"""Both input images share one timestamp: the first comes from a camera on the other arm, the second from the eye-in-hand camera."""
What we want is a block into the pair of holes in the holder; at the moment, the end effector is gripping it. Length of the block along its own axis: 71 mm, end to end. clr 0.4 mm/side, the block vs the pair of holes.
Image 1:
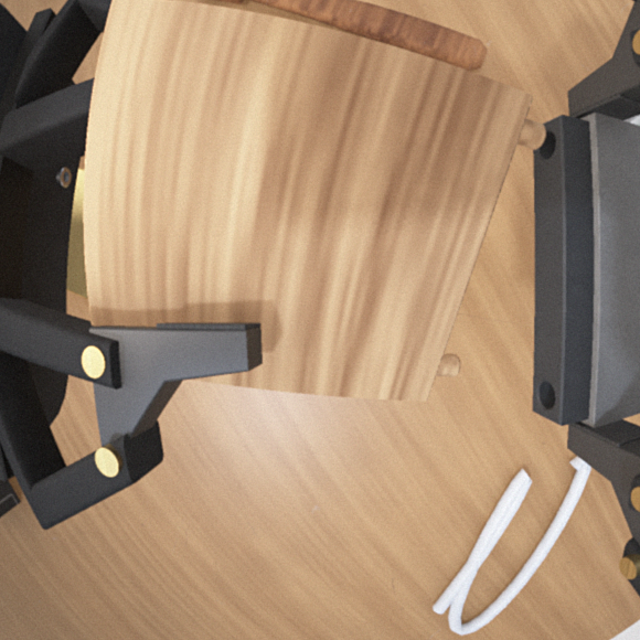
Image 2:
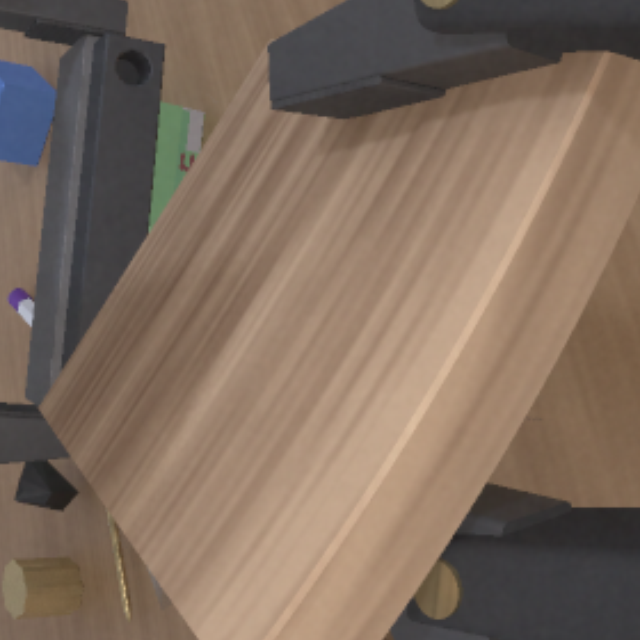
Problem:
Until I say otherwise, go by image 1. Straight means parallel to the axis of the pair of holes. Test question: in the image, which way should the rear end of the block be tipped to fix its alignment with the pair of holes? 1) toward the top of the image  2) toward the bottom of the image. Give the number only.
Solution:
2
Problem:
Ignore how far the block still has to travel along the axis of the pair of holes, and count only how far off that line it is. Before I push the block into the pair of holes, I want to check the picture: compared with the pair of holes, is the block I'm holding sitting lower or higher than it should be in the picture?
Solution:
higher
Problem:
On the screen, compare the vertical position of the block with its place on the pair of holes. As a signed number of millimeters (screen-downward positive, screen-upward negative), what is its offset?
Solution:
-1.7 mm
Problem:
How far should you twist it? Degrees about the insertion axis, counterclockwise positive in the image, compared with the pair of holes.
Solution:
+25
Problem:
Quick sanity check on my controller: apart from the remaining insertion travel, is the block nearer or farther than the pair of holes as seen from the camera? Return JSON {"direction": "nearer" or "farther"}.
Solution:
{"direction": "farther"}
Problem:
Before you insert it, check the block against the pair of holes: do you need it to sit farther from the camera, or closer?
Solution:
Closer
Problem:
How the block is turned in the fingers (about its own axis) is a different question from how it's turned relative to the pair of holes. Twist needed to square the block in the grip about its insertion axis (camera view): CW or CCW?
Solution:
CCW
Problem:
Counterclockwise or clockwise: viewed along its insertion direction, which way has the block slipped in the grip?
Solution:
It has slipped clockwise in the grip.
